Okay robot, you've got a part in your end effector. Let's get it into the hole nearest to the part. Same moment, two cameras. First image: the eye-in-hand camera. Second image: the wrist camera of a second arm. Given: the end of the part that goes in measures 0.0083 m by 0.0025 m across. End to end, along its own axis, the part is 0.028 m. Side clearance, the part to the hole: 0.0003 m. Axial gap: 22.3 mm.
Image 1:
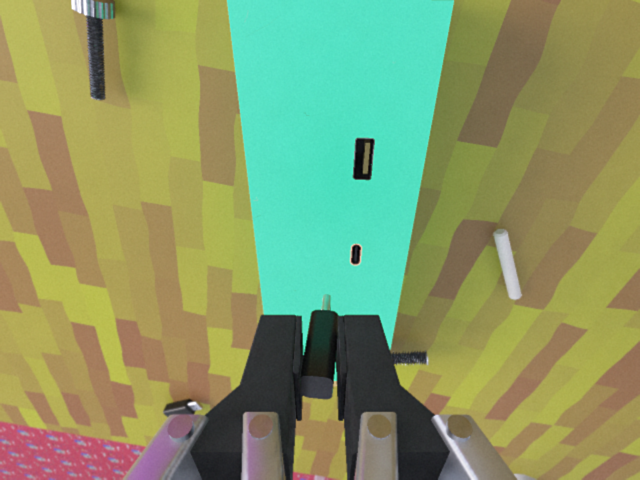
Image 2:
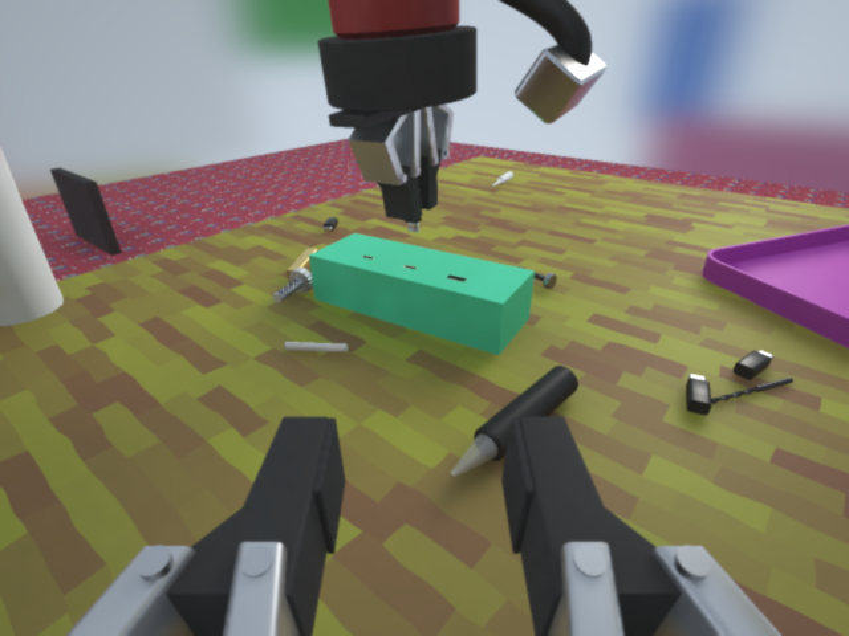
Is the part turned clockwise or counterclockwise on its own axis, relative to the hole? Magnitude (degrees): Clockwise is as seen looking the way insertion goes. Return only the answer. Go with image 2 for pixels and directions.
0°
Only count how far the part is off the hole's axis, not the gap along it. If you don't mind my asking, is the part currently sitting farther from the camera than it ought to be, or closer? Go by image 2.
farther
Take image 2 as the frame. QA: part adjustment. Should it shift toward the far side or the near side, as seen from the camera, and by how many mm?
Near side, 8.1 mm
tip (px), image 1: (327, 302)
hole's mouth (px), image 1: (355, 254)
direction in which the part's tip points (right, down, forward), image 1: [0.11, -0.62, 0.77]
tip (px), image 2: (413, 231)
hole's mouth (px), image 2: (410, 267)
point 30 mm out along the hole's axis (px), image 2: (408, 224)
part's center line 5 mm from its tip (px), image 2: (413, 224)
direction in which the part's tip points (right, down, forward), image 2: [0.06, 0.89, 0.46]
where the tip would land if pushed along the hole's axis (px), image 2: (414, 262)
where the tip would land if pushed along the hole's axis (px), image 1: (331, 257)
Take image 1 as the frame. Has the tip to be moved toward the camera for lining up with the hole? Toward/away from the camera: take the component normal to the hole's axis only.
yes
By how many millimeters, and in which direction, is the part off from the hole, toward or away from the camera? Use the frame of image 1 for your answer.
2.0 mm away from the camera
